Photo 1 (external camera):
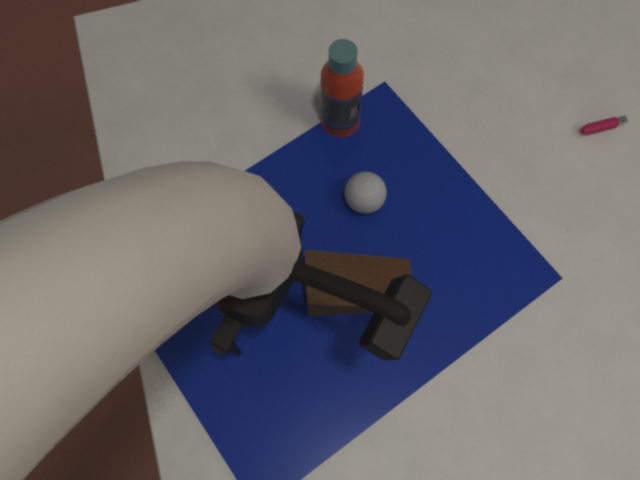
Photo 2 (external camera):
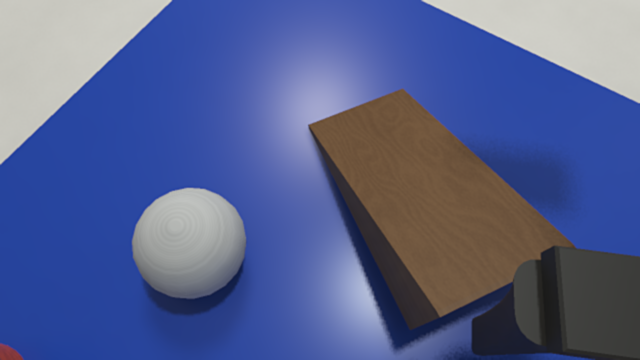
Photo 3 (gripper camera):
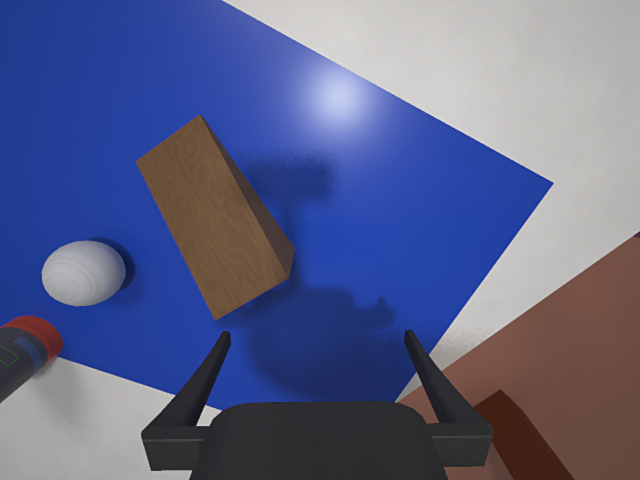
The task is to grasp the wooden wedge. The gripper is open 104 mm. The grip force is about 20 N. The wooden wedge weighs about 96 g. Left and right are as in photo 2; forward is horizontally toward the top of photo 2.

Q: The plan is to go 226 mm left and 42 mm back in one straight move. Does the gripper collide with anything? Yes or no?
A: Yes
